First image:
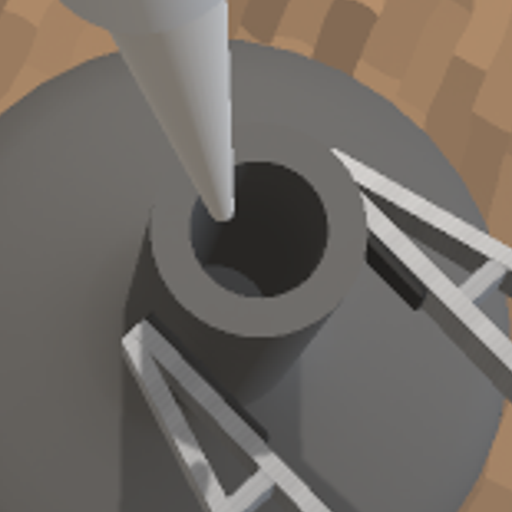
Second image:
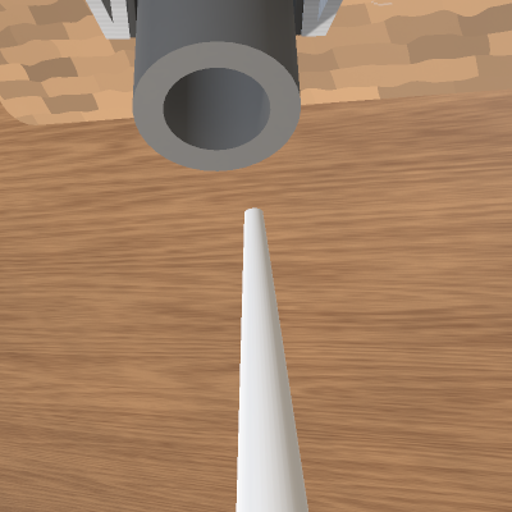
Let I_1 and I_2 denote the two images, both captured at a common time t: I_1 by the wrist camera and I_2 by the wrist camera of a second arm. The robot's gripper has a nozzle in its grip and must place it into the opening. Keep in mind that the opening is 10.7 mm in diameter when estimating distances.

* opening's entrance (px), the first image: (259, 229)
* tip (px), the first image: (221, 209)
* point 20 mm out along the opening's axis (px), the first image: (285, 175)
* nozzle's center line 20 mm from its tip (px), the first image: (194, 109)
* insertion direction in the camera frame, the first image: [-0.01, 0.11, 0.99]
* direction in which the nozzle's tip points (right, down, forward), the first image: [0.16, 0.25, 0.96]
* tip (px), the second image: (253, 212)
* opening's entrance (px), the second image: (216, 110)
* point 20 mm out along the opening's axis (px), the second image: (218, 266)
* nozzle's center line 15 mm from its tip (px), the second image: (262, 359)
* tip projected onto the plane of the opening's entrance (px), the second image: (250, 125)
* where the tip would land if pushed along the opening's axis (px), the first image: (209, 239)

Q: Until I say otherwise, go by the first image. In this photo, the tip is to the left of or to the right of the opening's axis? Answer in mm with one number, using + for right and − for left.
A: -3.8

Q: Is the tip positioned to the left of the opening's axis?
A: yes

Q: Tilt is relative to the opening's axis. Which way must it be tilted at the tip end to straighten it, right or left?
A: left

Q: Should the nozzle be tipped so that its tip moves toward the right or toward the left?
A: Its tip should move toward the left.

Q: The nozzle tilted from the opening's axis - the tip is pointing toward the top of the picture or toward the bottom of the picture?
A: down

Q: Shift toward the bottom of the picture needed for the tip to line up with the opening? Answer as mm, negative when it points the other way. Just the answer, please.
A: -0.8

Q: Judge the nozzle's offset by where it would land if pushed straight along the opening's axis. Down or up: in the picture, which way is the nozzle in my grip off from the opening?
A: down

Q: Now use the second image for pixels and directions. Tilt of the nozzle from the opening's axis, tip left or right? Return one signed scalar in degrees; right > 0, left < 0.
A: -1

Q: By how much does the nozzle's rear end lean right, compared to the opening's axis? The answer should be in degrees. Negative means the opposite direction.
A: 1

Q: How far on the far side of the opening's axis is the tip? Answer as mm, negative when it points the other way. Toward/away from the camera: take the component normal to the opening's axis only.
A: 2.0
